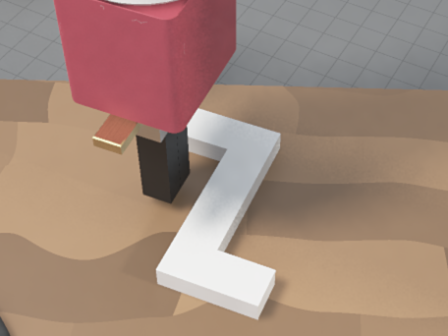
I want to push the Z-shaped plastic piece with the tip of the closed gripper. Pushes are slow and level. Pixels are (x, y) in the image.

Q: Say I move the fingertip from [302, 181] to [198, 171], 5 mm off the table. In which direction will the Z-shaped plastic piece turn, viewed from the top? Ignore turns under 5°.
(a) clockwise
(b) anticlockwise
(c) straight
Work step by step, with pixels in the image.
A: In the image, it goes mostly left.
The center of mass is at [222, 204].
The push's line passes above the center of mass.
Pushing left, above the center of mass, turns it counterclockwise.
Answer: b
